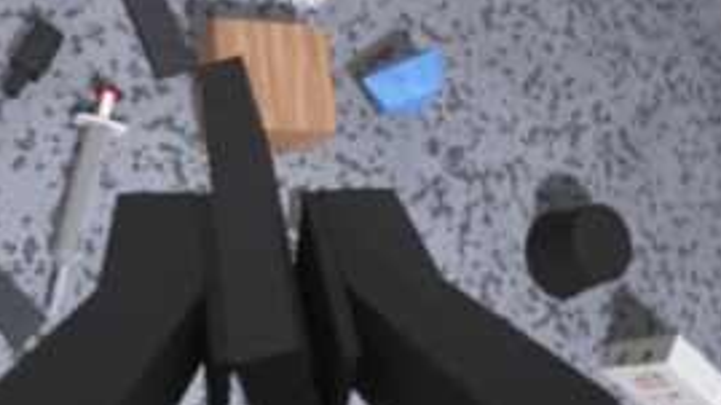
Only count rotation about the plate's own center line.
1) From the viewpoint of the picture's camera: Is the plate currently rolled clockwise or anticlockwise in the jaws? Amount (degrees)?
Anticlockwise, 18°

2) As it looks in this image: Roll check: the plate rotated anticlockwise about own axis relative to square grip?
Yes

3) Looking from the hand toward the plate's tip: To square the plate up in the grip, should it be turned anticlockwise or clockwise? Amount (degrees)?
Clockwise, 18°
